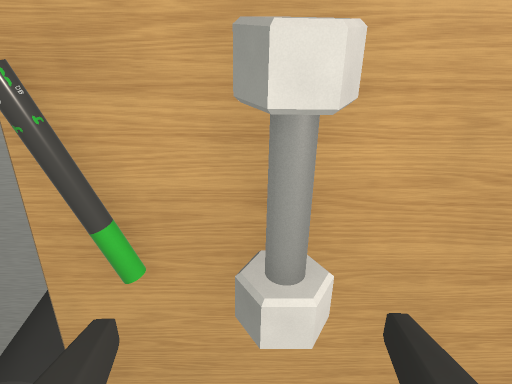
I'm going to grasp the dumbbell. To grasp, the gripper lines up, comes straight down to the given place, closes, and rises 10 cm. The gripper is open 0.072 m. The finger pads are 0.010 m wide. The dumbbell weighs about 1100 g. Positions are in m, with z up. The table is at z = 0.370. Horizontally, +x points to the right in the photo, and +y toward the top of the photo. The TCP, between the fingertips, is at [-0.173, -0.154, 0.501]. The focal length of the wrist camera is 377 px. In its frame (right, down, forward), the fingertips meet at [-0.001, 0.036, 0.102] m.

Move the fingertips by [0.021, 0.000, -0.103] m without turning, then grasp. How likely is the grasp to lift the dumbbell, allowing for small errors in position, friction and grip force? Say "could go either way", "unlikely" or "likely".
could go either way
